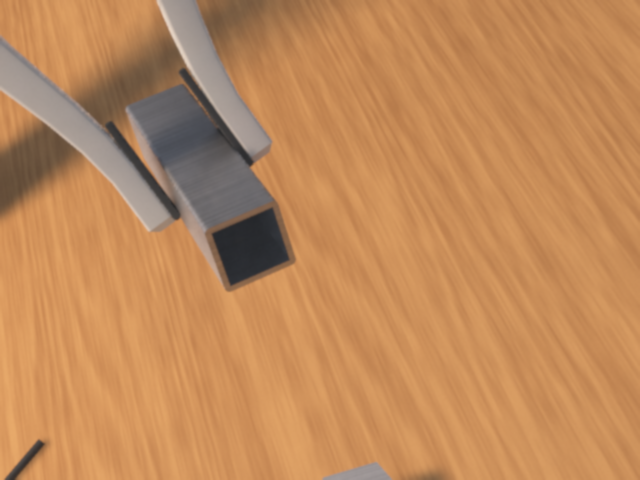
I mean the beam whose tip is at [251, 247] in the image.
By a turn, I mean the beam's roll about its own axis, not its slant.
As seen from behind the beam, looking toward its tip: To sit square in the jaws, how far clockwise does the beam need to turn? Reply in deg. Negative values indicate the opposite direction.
15
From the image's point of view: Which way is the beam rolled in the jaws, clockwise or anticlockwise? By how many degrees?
15 degrees clockwise
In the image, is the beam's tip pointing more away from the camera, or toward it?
Toward
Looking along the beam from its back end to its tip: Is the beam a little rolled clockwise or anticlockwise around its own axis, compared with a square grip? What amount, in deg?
15 degrees anticlockwise
